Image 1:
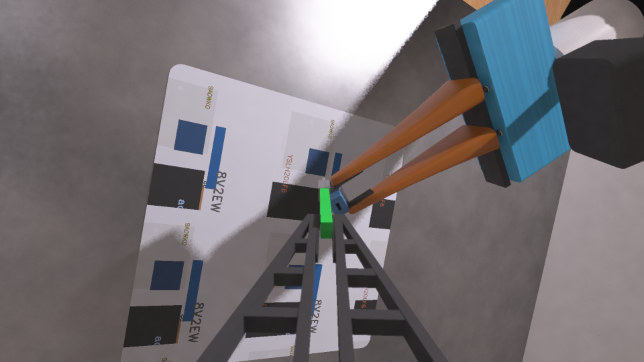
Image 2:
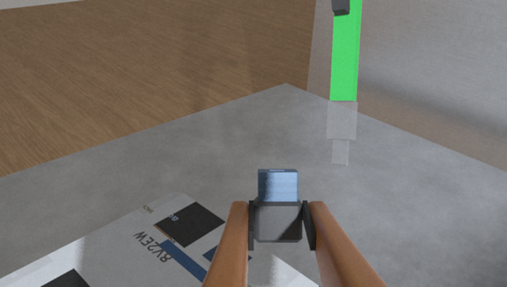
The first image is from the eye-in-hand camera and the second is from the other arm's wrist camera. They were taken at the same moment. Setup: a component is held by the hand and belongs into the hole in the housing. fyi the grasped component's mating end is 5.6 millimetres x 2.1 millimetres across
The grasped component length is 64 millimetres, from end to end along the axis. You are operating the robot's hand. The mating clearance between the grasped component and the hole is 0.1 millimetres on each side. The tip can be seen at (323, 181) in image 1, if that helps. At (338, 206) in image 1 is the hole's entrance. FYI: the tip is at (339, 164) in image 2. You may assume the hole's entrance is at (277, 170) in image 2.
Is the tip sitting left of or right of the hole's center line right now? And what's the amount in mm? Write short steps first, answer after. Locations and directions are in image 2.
Tip at (339, 164), hole at (277, 170)
Gap along the axis ≈ 2.1 mm
Pushed straight in, it lands at (339, 170)
Its miss has a component of 62.1 px right
Scale that way ≈ 2.89 px/mm
Offset = 62.1 / 2.89 = 21.5 mm
=> right, 21.5 mm

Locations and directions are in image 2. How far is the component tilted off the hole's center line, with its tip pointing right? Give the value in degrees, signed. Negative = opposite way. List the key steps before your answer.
Tip at (339, 164)
50 mm back along its center line: (347, 19)
If it were straight, that would be at (341, 19)
The difference has a component of 6.5 px right
At about 2.97 px/mm, that's 6.5 / 2.97 = 2.2 mm
Its tail end leans asin(2.2 / 50) = 3° that way, so its tip points left
=> -3

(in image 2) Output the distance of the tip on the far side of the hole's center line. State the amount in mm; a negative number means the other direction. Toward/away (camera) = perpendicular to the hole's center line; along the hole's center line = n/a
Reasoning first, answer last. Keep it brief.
Image 2: tip at (339, 164), hole at (277, 170)
Image 1: tip at (323, 181), hole at (338, 206)
Let g be the gap along the axis, d the offset away from image 2's camera, and s the offset to the right in image 2
s ≈ 21.5 mm
In image 2 it looks 2.2 mm out along the axis: 0.99 g + 0.12 d - 0.01 s = 2.2
In image 1 it looks -5.7 mm across the axis (right is positive): -0.99 d - 0.12 s = -5.7
Solving: g = 2.1 mm, d = 3.2 mm
=> 3.2
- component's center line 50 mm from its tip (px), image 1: (325, 216)
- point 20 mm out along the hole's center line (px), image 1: (342, 221)
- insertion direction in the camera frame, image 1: [-0.06, -0.36, 0.93]
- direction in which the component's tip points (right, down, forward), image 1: [-0.02, -0.33, 0.94]
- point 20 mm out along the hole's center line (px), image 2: (277, 113)
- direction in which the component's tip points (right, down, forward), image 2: [-0.05, 1.00, 0.04]
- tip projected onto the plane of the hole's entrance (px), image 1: (323, 180)

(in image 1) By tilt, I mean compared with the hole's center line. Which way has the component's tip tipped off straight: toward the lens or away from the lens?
Away from the lens, by 2°.

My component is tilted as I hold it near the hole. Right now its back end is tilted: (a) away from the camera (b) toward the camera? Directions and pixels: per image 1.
b

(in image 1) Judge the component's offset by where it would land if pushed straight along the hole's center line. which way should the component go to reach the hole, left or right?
right

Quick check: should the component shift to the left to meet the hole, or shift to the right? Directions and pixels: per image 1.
It should shift to the right.
